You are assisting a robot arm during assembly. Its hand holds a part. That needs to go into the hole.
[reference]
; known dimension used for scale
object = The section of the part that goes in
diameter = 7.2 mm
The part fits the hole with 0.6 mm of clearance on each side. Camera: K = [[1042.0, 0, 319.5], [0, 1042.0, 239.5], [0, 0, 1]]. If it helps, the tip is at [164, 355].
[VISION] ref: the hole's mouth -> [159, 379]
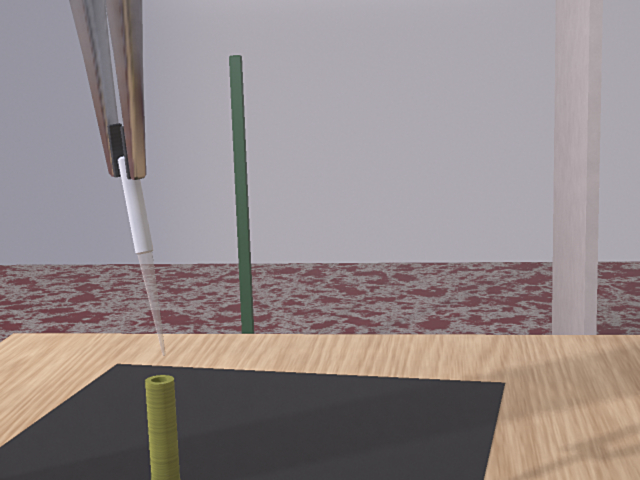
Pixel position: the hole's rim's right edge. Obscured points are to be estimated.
[168, 378]
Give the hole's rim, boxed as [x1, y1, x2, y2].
[150, 376, 168, 382]
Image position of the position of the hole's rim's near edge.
[159, 382]
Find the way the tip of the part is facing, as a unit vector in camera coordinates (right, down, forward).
[0.18, 0.98, 0.02]
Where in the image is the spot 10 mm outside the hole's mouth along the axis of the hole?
[158, 360]
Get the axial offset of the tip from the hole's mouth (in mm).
12 mm
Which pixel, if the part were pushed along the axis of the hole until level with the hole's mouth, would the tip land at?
[165, 378]
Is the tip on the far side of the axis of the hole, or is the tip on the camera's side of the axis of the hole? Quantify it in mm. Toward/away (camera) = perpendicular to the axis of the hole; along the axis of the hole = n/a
Far side, 1 mm
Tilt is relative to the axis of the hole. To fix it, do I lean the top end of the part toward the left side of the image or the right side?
Right side
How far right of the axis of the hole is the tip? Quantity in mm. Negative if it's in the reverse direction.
3
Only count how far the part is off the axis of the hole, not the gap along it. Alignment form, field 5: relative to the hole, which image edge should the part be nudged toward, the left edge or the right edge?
Left edge
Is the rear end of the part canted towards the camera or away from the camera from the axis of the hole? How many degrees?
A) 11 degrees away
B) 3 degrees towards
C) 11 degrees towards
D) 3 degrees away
A
